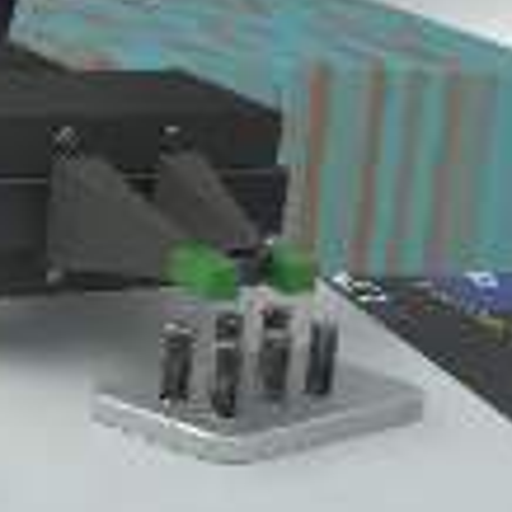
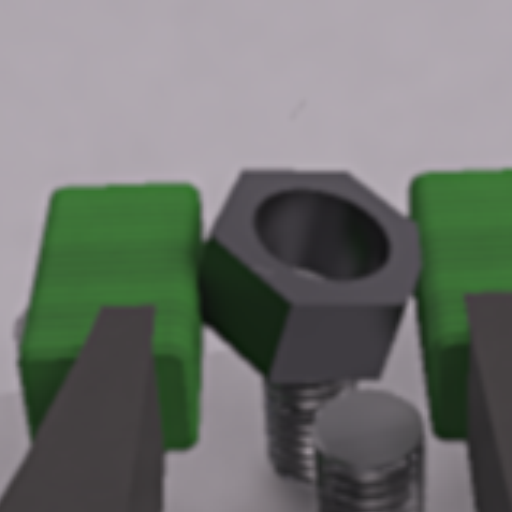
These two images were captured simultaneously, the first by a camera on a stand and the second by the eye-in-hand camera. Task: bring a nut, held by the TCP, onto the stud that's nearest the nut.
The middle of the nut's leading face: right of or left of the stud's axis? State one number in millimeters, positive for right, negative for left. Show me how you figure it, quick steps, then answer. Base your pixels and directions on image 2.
Bottom at [296, 313], stud at [368, 426]
Gap along the axis ≈ 10.1 mm
Pushed straight on, it lands at [302, 425]
Its miss has a component of 66.4 px left
Scale that way ≈ 14.71 px/mm
Offset = 66.4 / 14.71 = 4.5 mm
So: -4.5
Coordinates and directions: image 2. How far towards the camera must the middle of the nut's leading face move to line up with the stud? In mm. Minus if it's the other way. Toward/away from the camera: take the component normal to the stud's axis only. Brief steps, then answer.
Image 2: bottom at [296, 313], stud at [368, 426]
Image 1: bottom at [248, 276], stud at [230, 316]
Let g be the gap along the axis, d the offset away from image 2's camera, and s the offset to the right in image 2
s ≈ -4.5 mm
In image 2 it looks 7.1 mm out along the axis: 0.7 g + 0.71 d + 0.02 s = 7.1
In image 1 it looks 10.4 mm out along the axis: 0.97 g - 0.2 d - 0.14 s = 10.4
Solving: g = 10.1 mm, d = 0.2 mm
So: 0.2
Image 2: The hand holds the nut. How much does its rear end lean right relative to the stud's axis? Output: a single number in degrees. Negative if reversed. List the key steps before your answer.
Bottom at [296, 313]
10 mm back along its center line: [334, 193]
If it were straight, that would be at [290, 190]
The difference has a component of 44.1 px right
At about 16.38 px/mm, that's 44.1 / 16.38 = 2.7 mm
Its rear end leans asin(2.7 / 10) = 16° that way, so its bottom points left
So: 16
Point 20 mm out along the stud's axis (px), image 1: [237, 239]
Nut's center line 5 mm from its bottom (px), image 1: [246, 258]
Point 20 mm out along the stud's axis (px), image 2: [364, 190]
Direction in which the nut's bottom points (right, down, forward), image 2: [-0.21, 0.80, 0.55]
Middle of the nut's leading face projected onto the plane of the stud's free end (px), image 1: [244, 315]
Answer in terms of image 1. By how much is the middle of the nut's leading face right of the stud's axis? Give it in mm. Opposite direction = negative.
3.8
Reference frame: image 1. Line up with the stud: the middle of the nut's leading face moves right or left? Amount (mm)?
Left, 3.8 mm
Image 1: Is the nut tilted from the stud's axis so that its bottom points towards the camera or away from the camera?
Away
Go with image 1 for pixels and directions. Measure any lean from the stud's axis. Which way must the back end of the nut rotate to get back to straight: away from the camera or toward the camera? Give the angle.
Away from the camera, 9°
